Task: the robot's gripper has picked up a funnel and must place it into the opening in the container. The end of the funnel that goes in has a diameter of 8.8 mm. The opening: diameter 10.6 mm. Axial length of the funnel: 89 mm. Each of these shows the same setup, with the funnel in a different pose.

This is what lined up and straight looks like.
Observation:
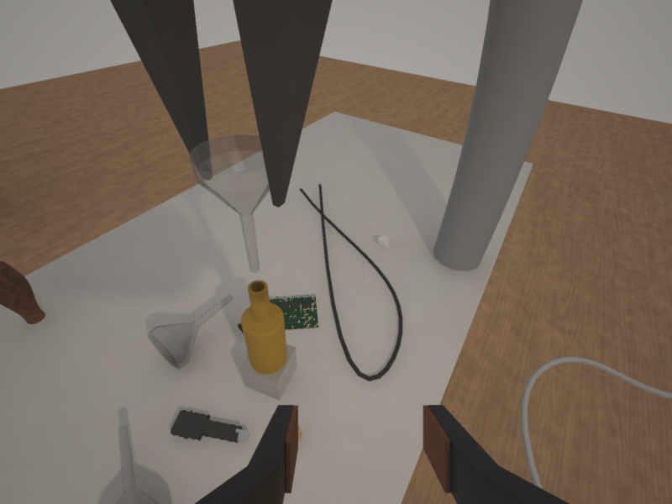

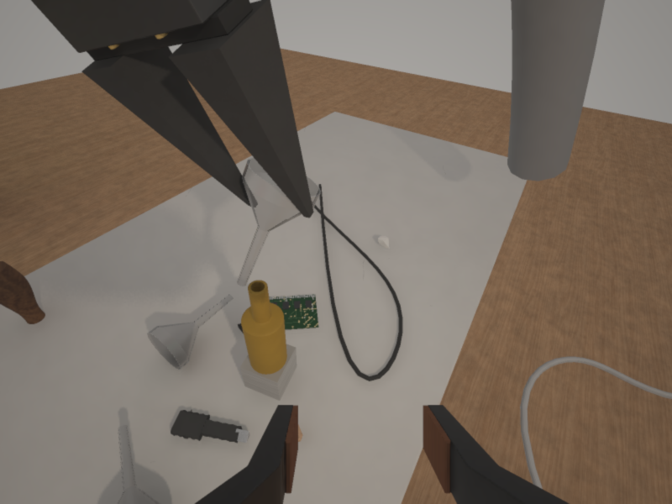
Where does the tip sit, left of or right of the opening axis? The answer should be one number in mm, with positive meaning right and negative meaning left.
-11.1
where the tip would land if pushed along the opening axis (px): (242,287)

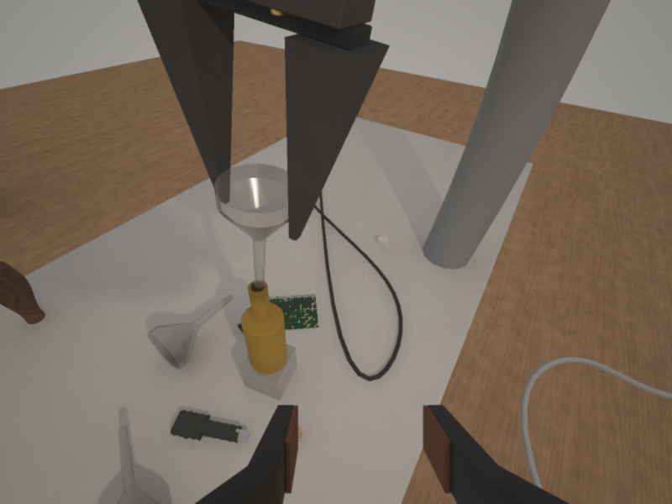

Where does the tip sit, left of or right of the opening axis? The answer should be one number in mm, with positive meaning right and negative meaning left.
1.6
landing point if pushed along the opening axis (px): (259,285)

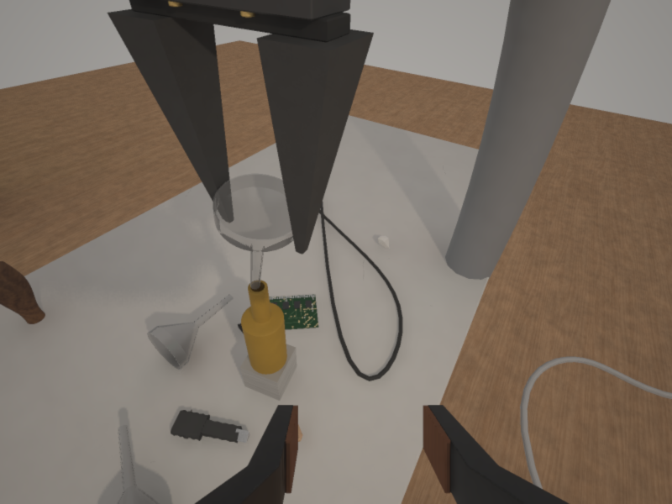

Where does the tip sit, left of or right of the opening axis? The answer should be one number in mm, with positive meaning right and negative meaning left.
-1.7
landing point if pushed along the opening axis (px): (255,286)
